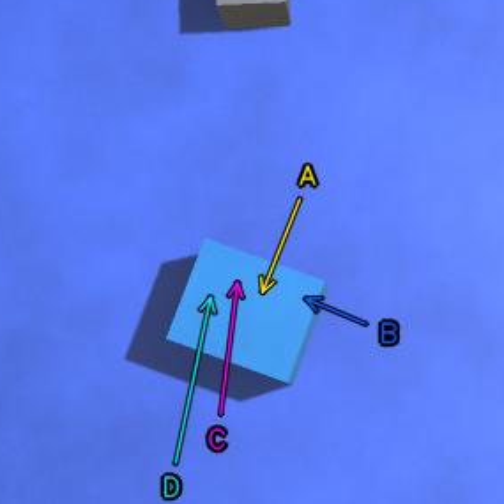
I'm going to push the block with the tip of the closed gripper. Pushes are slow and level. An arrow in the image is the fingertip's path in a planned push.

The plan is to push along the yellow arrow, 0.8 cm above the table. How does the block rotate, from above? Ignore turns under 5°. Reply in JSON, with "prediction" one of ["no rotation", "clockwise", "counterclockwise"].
{"prediction": "no rotation"}

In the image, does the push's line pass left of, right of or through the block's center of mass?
Through it

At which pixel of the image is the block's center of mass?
[250, 313]

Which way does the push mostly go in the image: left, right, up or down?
down

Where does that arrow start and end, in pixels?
From [300, 198] to [262, 292]
